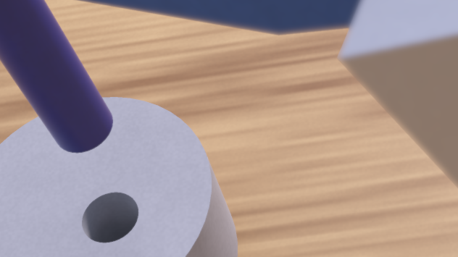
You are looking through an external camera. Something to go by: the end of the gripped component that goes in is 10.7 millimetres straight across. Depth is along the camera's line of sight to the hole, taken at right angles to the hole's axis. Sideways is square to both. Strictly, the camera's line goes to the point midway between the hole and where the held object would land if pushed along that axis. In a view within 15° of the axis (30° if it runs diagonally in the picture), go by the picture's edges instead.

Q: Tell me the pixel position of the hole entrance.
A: [110, 217]

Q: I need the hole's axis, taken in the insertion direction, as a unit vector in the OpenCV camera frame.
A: [0.14, 0.61, 0.78]

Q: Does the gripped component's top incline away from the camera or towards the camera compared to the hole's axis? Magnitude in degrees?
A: towards, 1°

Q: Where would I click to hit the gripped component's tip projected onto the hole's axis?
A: [62, 134]

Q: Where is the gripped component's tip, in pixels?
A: [86, 131]

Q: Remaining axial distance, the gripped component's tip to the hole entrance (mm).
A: 29 mm

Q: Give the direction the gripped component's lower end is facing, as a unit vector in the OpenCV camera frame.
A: [0.17, 0.58, 0.80]

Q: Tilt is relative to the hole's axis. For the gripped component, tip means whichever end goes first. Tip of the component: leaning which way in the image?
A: Right

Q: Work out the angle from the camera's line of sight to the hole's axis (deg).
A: 36°

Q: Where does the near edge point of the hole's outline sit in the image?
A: [121, 238]

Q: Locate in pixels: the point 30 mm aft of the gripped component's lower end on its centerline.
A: [21, 28]
